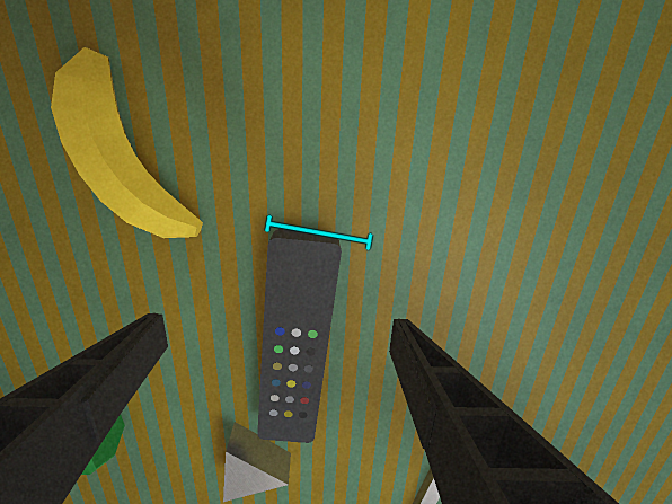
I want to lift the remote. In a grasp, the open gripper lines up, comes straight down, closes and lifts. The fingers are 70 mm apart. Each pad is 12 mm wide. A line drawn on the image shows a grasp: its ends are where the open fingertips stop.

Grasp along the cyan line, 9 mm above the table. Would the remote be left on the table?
Yes.
